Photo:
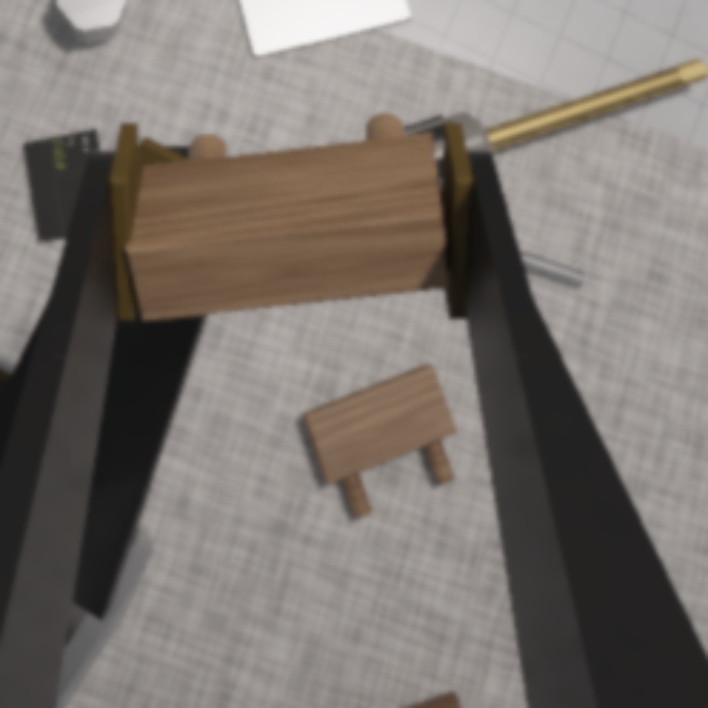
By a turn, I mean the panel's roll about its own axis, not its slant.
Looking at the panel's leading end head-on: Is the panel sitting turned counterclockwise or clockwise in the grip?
clockwise
